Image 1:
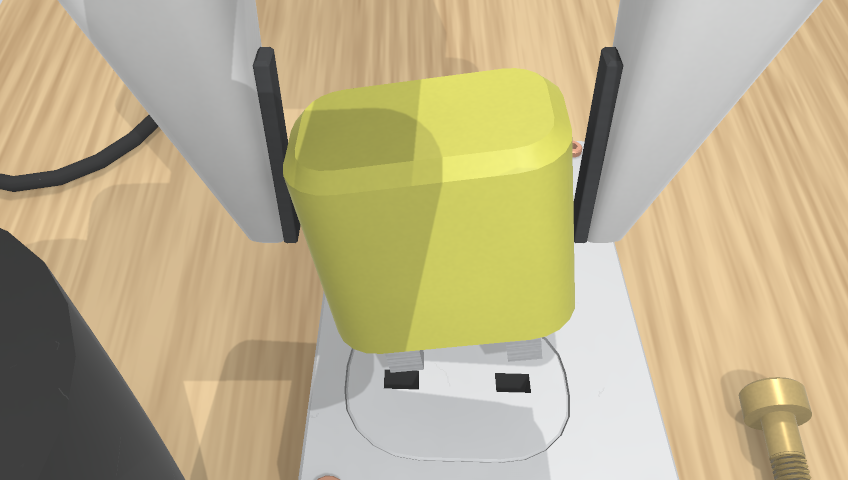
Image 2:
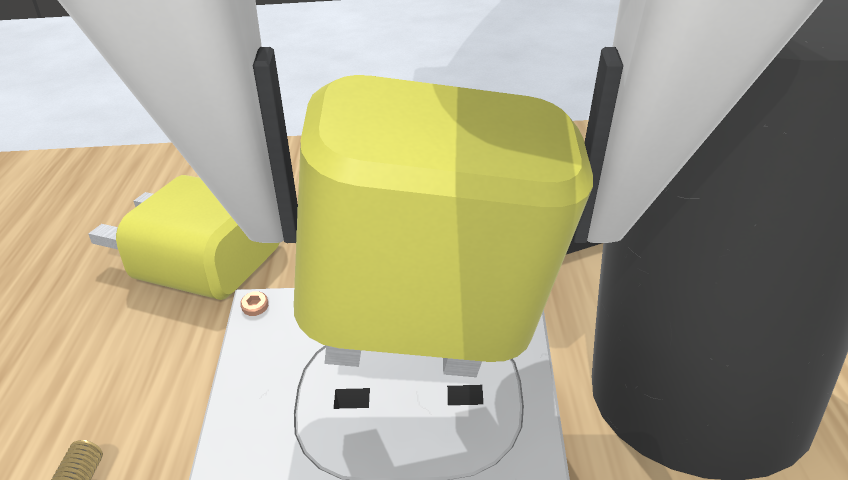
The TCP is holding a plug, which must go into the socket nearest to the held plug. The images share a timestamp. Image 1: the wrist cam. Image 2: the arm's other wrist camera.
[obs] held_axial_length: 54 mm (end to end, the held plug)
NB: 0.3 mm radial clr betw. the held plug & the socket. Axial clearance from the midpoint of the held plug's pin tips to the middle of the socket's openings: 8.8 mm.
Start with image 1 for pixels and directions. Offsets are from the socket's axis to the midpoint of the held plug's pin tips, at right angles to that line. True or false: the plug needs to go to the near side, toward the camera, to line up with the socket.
False

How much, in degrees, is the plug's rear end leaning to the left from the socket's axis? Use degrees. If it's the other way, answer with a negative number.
11.3

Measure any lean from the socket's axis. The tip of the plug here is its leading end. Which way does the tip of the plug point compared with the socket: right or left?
Right
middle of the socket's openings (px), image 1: (457, 381)
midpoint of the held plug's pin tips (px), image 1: (465, 358)
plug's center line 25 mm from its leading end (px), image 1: (448, 265)
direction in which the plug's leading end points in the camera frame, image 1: [0.15, 0.73, 0.67]
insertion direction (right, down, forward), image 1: [-0.05, 0.73, 0.68]
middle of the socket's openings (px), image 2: (408, 396)
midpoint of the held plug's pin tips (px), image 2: (401, 363)
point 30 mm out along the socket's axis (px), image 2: (396, 292)
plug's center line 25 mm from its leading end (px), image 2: (420, 272)
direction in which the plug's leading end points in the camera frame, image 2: [-0.15, 0.71, 0.69]
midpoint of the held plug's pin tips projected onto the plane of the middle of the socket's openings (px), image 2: (404, 390)
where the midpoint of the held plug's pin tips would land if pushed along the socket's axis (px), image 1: (461, 386)

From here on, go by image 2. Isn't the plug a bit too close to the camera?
No

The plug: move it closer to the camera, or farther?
Closer

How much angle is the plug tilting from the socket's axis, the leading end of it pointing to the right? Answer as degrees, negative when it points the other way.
-11.3

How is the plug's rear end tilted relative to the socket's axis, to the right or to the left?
right
